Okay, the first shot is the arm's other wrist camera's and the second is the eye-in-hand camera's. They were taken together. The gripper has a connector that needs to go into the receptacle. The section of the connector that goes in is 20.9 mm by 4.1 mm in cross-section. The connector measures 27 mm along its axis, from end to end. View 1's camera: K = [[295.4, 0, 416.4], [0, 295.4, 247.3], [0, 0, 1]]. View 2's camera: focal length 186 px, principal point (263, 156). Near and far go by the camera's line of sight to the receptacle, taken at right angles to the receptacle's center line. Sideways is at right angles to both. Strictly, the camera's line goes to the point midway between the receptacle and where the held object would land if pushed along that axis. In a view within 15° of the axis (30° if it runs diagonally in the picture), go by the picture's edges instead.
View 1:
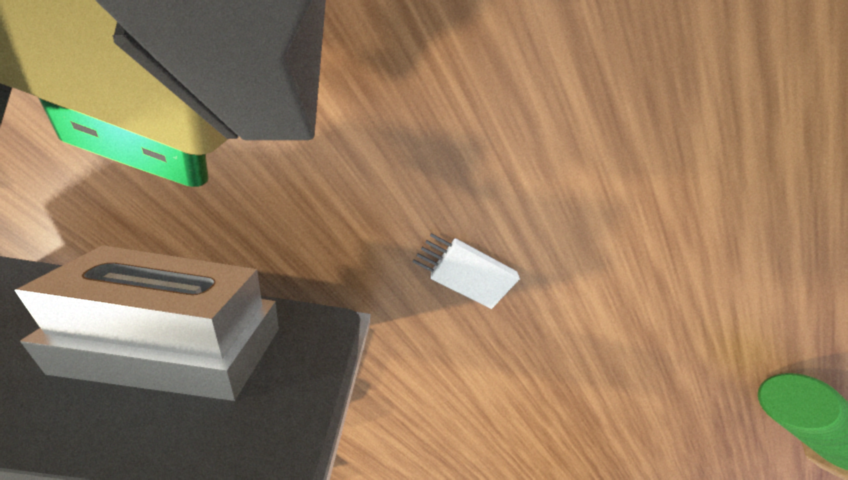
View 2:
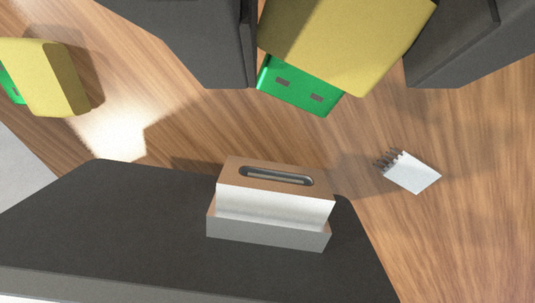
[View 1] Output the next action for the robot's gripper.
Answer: Swing the connector's tail end 21° farther from the camera, pivoting on its leading end. Move the connector 3.6 mm left and 3.5 mm closer to the camera. Then push it straight in.
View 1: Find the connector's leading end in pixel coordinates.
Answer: (138, 159)
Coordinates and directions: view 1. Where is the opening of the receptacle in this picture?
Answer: (151, 278)
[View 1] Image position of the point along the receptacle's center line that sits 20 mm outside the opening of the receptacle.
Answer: (111, 172)
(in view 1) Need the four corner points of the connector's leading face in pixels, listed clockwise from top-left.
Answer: (51, 139), (76, 127), (213, 177), (198, 190)
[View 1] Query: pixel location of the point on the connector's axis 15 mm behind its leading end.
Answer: (108, 63)
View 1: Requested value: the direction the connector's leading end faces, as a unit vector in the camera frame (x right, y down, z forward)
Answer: [-0.38, 0.63, 0.68]
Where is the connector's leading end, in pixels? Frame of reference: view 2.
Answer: (291, 100)
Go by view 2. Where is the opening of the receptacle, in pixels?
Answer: (276, 175)
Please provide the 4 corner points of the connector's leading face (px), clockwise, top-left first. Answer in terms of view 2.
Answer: (255, 80), (324, 112), (326, 120), (252, 87)
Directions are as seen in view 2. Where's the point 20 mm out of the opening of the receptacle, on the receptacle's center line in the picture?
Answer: (292, 108)
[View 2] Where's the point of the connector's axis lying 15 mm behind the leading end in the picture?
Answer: (326, 40)
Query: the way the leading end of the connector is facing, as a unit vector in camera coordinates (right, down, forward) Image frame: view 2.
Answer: [-0.38, 0.63, 0.68]
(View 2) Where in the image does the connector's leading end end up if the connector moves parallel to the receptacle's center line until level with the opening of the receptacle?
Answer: (276, 166)
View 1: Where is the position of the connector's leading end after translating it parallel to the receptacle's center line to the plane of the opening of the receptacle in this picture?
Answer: (171, 263)
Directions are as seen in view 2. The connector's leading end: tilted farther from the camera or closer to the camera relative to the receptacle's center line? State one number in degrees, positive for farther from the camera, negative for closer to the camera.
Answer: 13
